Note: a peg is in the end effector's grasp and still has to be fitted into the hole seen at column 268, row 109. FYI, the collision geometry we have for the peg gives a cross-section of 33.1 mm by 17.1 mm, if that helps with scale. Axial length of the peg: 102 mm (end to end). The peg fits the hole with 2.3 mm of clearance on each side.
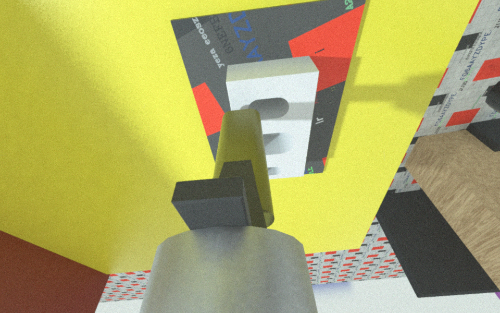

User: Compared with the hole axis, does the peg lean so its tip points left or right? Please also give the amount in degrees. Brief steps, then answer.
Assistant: Tip at (241, 118)
50 mm back along its center line: (241, 154)
If it were straight, that would be at (242, 160)
The difference has a component of 0.0 px right
At about 1.44 px/mm, that's 0.0 / 1.44 = 0.0 mm
Its rear end leans asin(0.0 / 50) = 0° that way
Final answer: 0°
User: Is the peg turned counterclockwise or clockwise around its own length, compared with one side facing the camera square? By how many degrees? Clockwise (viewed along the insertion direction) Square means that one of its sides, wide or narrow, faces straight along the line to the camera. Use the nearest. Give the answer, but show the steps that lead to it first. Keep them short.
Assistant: Across its tip, its midline runs from (222, 120) to (260, 116)
Square to the camera, that would run from (222, 118) to (260, 118)
So it's rolled about 8° counterclockwise
Final answer: Counterclockwise, 8°
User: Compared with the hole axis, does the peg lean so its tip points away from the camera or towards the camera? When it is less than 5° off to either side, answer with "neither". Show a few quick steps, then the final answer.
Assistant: If it were straight, the peg would be seen about 35° from end-on
It's seen about 28° from end-on
Its rear end leans 35 - 28 = 7° towards the camera, so its tip points away from the camera
Final answer: Away
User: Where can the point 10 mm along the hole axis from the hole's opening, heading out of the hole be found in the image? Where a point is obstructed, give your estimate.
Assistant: (269, 115)
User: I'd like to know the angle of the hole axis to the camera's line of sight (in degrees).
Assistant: 33°
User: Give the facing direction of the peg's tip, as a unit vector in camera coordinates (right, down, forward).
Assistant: [-0.02, -0.63, 0.78]
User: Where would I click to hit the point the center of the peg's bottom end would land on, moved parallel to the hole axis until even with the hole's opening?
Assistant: (241, 111)
